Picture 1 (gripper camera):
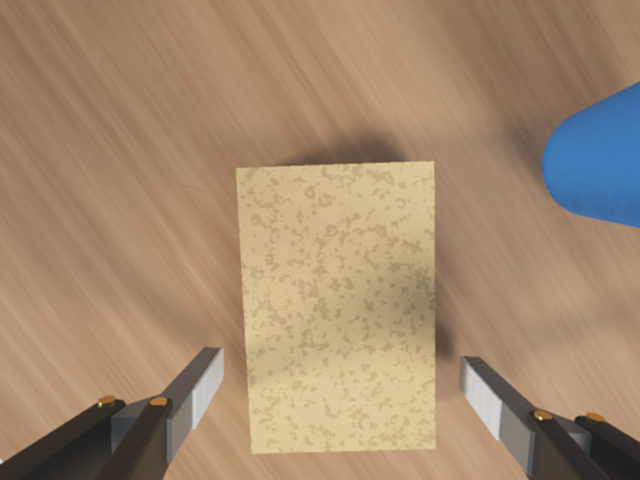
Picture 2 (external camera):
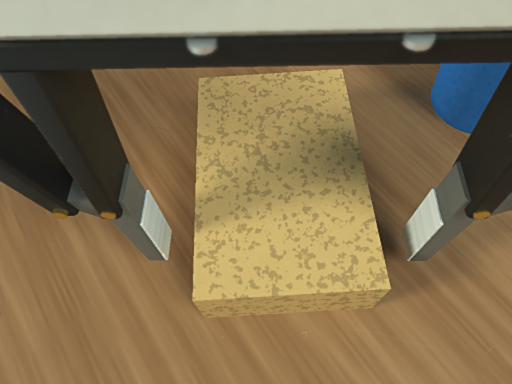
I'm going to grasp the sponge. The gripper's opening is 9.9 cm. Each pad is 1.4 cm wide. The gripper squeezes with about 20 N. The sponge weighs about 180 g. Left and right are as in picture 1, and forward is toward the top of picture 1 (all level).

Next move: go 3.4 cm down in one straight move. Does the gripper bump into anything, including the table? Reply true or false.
true
